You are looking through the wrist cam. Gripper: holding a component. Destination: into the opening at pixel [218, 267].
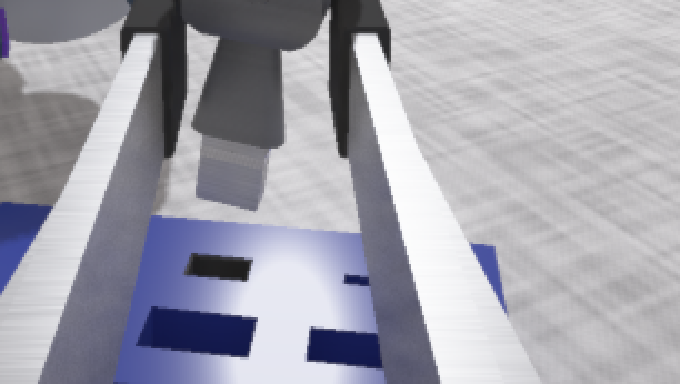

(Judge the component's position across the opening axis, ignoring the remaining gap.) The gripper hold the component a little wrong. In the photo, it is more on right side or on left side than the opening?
Right side

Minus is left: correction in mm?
-2.7 mm

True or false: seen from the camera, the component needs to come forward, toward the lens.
False

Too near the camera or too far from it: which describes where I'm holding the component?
Too near the camera.

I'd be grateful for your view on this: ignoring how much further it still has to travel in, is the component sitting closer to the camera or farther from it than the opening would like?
closer

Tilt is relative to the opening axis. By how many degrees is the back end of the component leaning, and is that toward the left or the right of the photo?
7°, toward the right.

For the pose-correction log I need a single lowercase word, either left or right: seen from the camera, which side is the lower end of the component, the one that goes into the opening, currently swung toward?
left

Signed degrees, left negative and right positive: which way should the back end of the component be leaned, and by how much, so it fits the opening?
-7°

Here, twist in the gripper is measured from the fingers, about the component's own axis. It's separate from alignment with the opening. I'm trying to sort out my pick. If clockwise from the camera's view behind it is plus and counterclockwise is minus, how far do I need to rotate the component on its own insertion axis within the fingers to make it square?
-12°
